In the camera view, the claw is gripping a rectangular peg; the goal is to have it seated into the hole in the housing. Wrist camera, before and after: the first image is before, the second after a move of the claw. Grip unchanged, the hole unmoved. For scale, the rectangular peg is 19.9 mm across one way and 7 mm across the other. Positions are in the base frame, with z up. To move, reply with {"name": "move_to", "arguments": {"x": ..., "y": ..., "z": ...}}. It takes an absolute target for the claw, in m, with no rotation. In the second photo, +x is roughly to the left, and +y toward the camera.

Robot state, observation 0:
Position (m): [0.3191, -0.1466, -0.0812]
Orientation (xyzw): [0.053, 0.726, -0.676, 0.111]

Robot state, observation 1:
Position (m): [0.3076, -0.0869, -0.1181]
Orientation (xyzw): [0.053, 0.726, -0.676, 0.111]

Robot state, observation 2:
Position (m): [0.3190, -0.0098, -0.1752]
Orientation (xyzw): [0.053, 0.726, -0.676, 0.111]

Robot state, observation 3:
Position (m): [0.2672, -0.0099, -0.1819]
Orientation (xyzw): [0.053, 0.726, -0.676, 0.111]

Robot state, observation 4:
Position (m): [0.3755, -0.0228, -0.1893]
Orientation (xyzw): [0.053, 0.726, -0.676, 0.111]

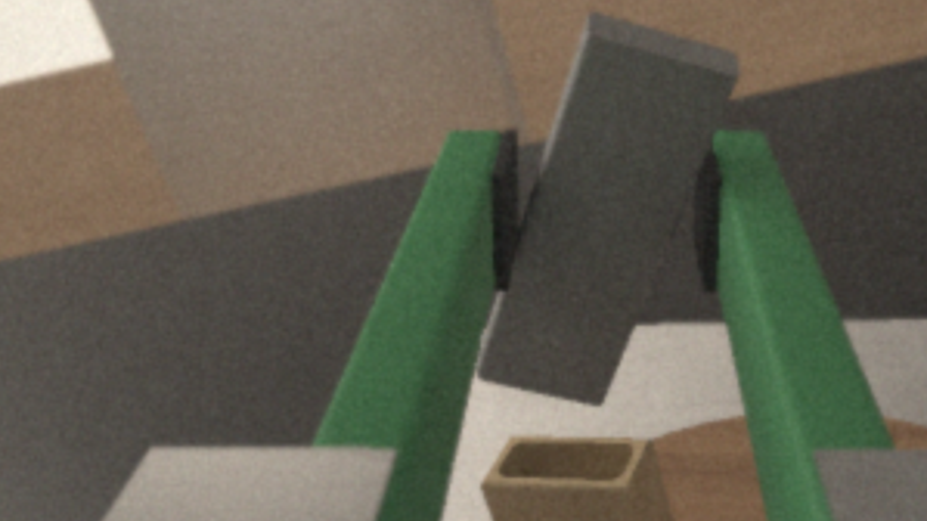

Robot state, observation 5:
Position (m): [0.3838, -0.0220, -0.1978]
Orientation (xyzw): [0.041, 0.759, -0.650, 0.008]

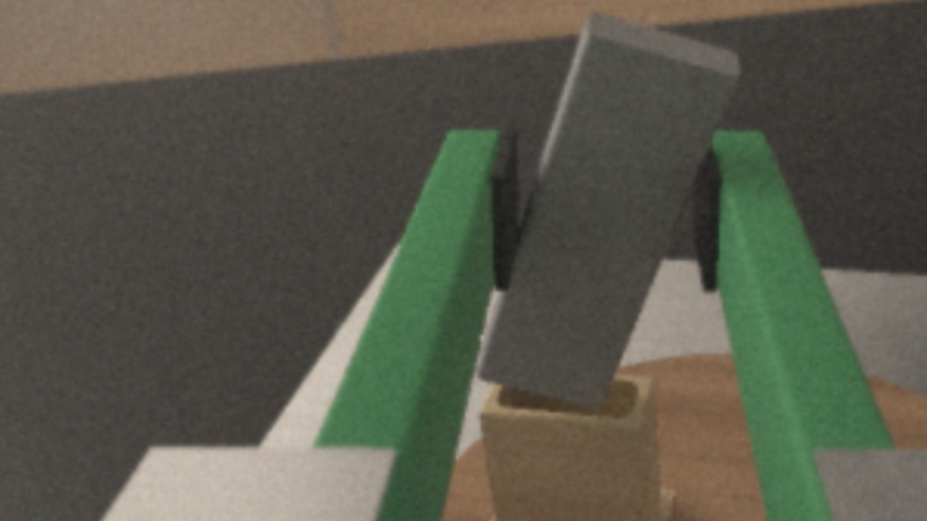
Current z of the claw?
-0.1978
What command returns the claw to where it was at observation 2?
{"name": "move_to", "arguments": {"x": 0.3190, "y": -0.0098, "z": -0.1752}}
